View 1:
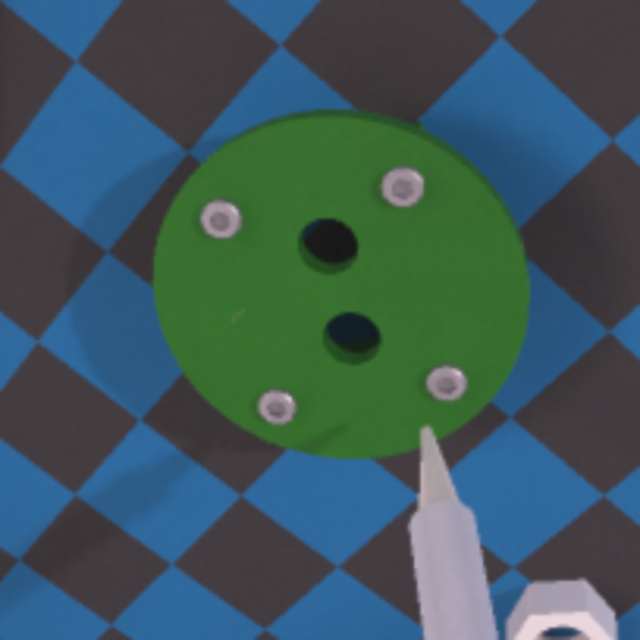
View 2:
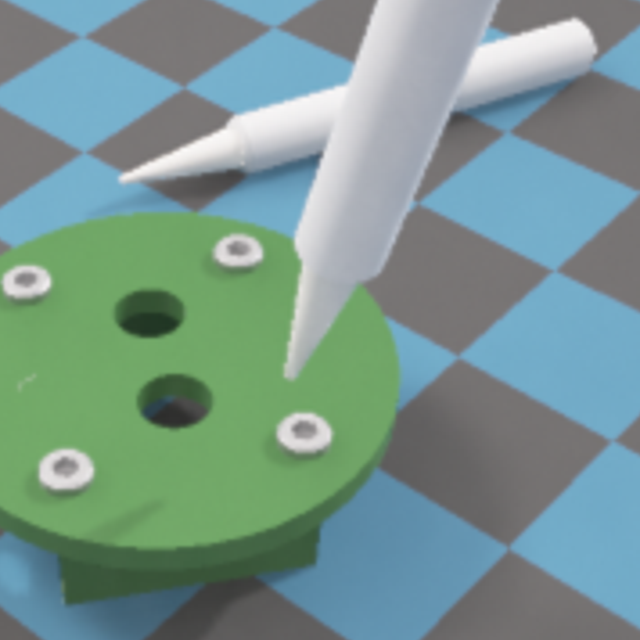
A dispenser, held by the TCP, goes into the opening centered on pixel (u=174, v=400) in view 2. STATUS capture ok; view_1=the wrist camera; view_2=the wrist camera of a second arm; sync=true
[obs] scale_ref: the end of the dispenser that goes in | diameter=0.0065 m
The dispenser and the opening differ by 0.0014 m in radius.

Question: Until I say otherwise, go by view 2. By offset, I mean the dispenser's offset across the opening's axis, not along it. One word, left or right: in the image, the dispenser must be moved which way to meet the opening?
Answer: left
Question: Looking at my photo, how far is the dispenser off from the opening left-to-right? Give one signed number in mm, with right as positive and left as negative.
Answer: +13.2 mm
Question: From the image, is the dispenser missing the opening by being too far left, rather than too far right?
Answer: No
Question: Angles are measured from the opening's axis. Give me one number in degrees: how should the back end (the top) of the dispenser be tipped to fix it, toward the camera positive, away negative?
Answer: -7°
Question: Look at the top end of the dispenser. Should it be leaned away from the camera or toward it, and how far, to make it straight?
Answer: Away from the camera, 7 degrees
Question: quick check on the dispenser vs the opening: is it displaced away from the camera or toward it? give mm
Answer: toward the camera, 7.9 mm
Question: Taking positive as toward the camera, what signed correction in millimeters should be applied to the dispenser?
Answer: -7.9 mm
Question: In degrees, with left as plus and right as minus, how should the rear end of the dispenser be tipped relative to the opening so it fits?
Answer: +10°
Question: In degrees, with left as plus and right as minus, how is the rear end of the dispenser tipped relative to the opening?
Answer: -10°
